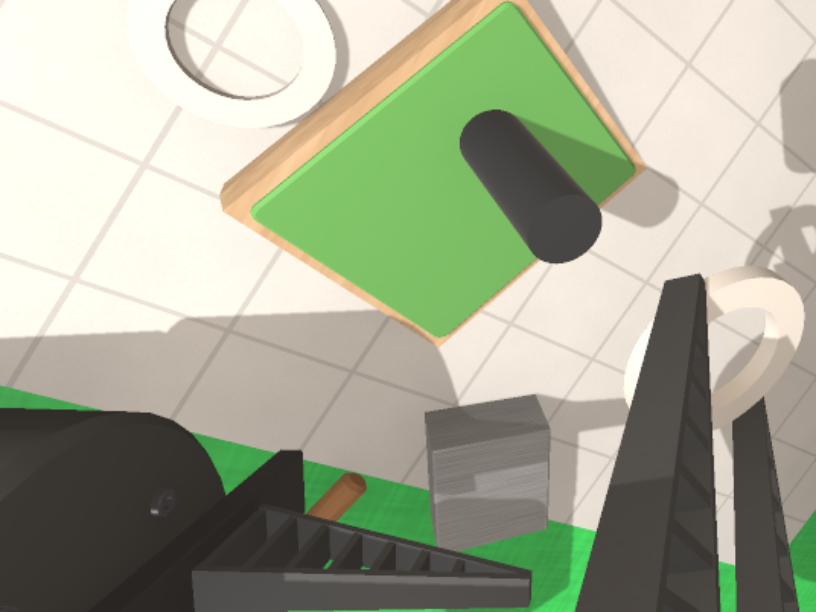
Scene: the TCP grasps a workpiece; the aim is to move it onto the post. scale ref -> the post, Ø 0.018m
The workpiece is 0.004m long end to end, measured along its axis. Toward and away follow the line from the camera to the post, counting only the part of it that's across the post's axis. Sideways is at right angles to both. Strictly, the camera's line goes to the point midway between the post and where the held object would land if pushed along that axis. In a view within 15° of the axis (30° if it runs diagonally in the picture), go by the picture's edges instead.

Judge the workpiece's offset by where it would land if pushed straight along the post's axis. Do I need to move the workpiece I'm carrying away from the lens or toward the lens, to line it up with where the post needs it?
I need to move it toward the lens.

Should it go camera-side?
Yes.

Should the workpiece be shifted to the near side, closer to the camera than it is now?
Yes

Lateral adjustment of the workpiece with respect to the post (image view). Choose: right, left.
Left

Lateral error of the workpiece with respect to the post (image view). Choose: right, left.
Right
